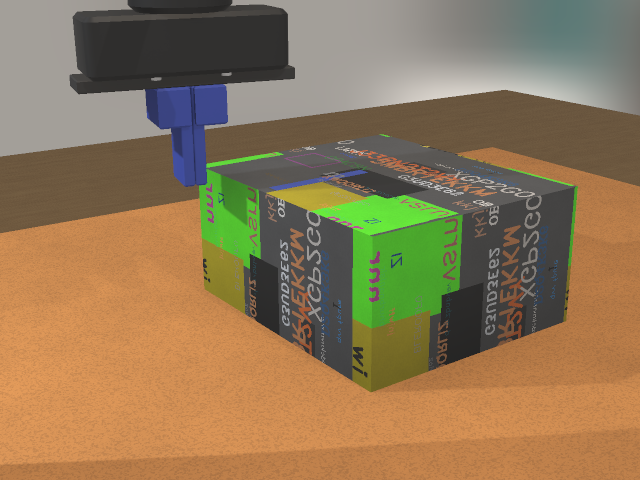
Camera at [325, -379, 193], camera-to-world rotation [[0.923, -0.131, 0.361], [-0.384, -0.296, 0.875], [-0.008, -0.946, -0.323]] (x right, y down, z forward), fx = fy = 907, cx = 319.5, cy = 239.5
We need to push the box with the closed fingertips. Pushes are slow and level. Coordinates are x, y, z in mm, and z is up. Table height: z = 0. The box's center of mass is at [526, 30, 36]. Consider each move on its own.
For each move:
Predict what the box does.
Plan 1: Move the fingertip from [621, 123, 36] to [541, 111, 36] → It slides, and turns counterclockwise by about 20° (seen from above).
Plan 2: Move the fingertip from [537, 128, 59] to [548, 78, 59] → It slides, and turns clockwise by about 10° (seen from above).
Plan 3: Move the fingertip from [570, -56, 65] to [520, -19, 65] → It slides, and turns clockwise by about 15° (seen from above).
